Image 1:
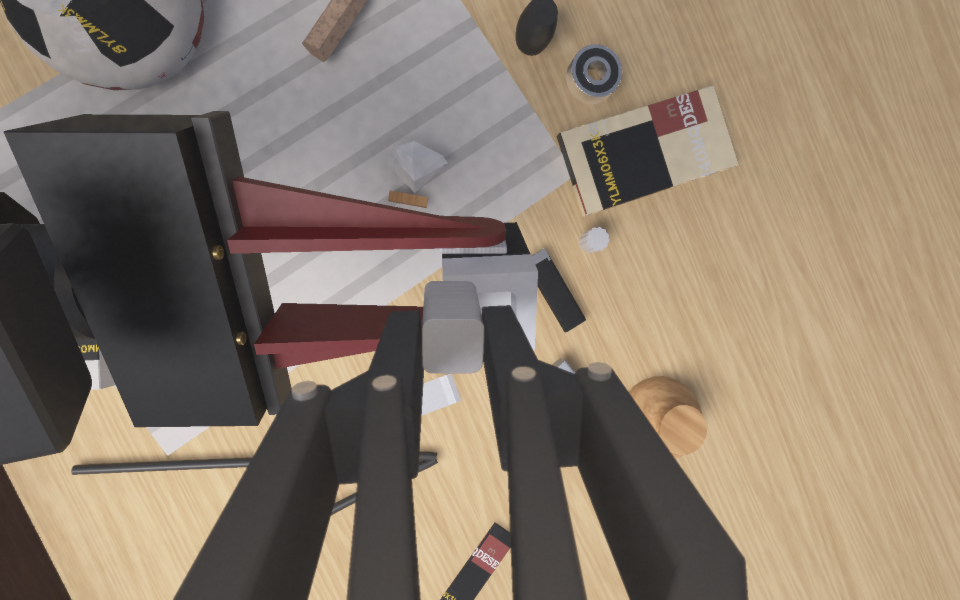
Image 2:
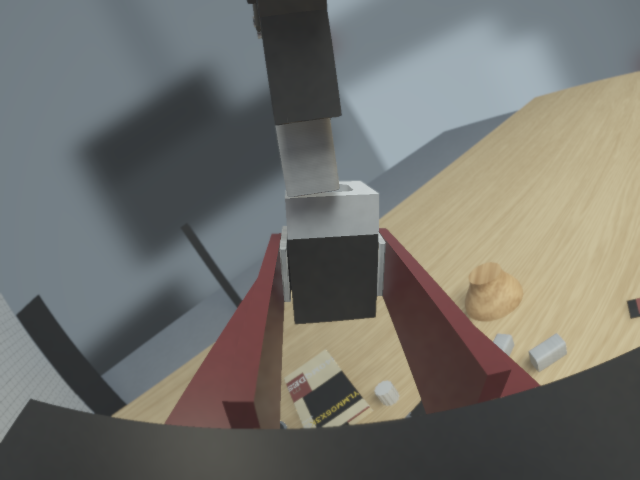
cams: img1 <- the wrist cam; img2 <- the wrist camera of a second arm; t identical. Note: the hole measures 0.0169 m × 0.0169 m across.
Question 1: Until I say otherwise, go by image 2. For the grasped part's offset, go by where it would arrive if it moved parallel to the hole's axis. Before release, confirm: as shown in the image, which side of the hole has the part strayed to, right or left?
Left

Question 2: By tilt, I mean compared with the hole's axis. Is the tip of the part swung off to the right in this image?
Yes.

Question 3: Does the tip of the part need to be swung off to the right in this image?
No.

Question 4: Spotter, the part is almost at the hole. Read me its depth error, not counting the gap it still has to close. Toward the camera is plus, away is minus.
+13.7 mm
